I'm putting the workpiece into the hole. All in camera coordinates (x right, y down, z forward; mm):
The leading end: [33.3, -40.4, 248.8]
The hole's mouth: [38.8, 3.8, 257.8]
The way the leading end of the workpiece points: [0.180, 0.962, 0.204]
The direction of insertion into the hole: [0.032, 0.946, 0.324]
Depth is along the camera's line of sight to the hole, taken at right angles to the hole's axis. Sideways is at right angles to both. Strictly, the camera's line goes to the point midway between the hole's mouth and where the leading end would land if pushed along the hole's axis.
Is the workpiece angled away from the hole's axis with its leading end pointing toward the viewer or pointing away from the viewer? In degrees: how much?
toward, 6 degrees

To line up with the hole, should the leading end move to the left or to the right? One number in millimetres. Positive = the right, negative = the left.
4.8

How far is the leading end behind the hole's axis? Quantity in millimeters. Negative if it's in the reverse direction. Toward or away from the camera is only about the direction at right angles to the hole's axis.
5.2

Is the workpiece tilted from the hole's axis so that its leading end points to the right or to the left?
right
